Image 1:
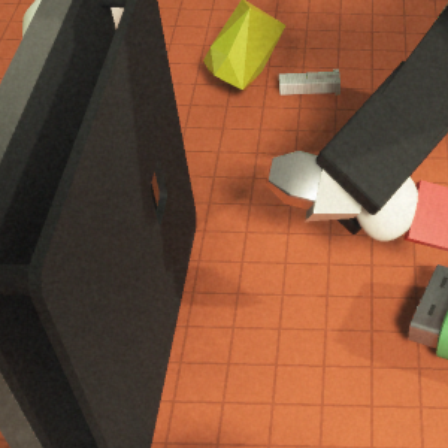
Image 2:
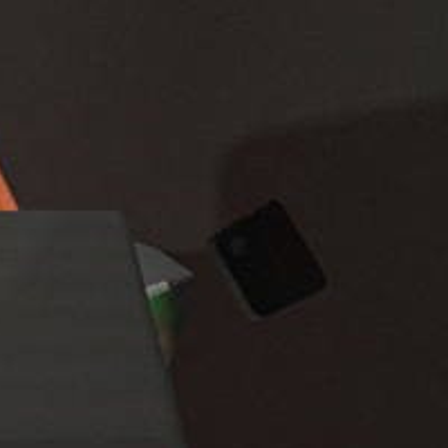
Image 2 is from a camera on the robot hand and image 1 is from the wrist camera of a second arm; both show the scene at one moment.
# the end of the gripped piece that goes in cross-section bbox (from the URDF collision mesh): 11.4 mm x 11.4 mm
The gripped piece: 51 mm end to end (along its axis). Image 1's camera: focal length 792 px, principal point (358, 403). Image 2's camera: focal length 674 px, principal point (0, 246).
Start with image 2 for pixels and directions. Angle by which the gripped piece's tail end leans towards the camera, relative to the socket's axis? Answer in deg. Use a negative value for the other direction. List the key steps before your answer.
If it were straight, the gripped piece would be seen about 39° from end-on
It's seen about 55° from end-on
Its tail end leans 55 - 39 = 16° further from the camera, so its tip points nearer to the camera
Final answer: -16
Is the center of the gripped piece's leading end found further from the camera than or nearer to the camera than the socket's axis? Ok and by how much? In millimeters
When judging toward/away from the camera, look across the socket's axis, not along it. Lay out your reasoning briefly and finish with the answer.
Image 2: tip at (170, 285), socket at (262, 262)
Image 1: tip at (269, 171), socket at (159, 191)
Let g be the gap along the axis, d the offset away from image 2's camera, and s the offset downward in image 2
s ≈ -1.1 mm
In image 2 it looks 8.5 mm out along the axis: 0.52 g + 0.85 d + 0.01 s = 8.5
In image 1 it looks 26.4 mm out along the axis: 0.97 g + 0.13 d + 0.2 s = 26.4
Solving: g = 28.4 mm, d = -7.4 mm
Final answer: 7.4 mm nearer
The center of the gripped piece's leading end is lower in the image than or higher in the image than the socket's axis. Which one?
Higher
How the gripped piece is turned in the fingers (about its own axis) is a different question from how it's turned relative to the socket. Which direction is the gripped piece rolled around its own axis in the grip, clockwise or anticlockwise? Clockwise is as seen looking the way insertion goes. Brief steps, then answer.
Across its tip, its midline runs from (168, 309) to (173, 260)
Square in the fingers, that would run from (166, 307) to (175, 262)
So it's rolled about 6° anticlockwise
Final answer: Anticlockwise
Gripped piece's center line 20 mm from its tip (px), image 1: (347, 192)
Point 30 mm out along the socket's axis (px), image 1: (277, 195)
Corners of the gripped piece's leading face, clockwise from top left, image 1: (273, 157), (268, 180), (265, 185), (270, 162)
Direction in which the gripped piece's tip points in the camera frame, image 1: [-0.95, -0.20, -0.23]
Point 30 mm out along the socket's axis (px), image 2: (111, 319)
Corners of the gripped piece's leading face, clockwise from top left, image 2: (153, 247), (194, 274), (188, 324), (149, 294)
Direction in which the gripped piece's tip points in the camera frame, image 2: [0.87, -0.30, 0.39]
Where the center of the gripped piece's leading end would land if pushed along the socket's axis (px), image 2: (310, 234)
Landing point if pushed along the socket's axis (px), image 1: (153, 167)
